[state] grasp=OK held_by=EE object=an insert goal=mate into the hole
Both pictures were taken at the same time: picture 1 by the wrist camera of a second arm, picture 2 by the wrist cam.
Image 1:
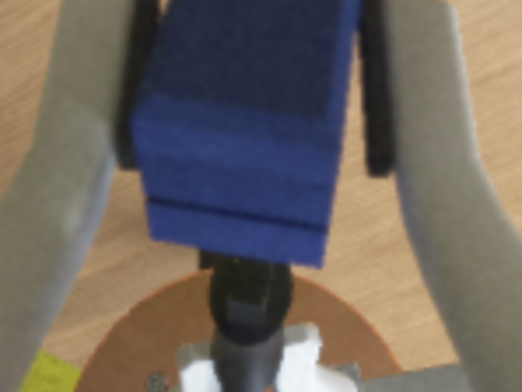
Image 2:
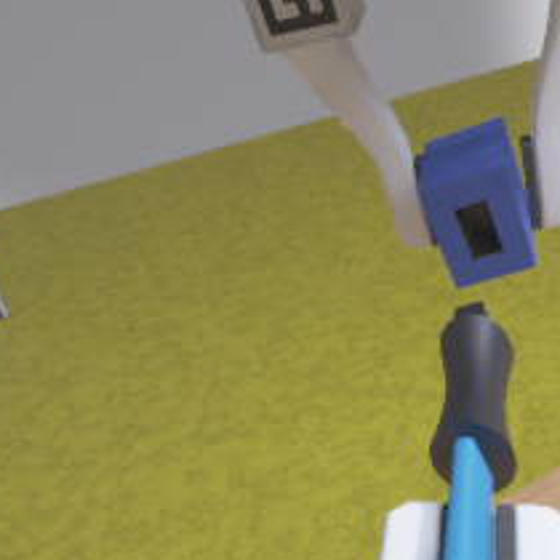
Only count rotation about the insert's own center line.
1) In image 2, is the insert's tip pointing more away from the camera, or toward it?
away
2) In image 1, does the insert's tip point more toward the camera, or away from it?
toward
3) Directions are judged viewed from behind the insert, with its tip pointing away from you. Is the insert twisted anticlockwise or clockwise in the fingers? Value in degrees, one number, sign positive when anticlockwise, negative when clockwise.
20
